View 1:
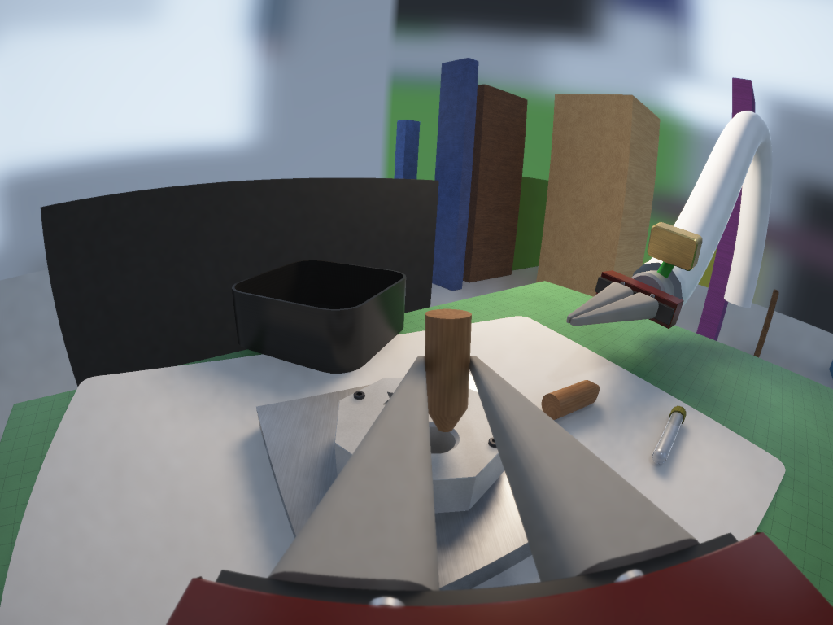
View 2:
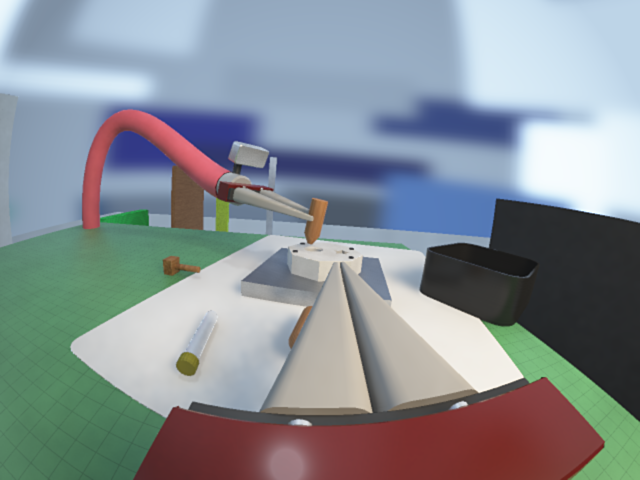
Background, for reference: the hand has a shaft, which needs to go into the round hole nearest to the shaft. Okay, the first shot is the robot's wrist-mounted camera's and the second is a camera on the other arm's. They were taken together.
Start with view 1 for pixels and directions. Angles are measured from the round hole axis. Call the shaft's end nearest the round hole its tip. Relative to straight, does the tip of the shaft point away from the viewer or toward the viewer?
toward

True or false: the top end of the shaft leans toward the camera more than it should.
False

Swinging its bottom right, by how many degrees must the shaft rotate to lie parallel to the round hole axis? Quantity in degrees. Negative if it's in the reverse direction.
-4
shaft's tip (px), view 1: [445, 428]
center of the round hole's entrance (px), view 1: [434, 437]
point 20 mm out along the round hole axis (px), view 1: [437, 402]
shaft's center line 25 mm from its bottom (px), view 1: [446, 378]
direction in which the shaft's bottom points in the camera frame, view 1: [0.00, 0.98, 0.21]
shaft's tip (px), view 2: [309, 243]
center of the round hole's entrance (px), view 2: [313, 249]
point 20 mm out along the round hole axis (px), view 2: [314, 232]
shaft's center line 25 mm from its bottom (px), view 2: [314, 223]
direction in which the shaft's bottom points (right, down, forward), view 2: [-0.23, 0.95, 0.22]
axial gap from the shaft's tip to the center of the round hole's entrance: 7 mm
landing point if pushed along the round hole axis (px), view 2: [309, 249]
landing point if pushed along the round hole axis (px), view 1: [443, 440]

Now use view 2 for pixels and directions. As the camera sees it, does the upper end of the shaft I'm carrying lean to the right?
Yes

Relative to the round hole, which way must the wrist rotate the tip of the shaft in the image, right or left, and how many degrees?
Right, 9 degrees
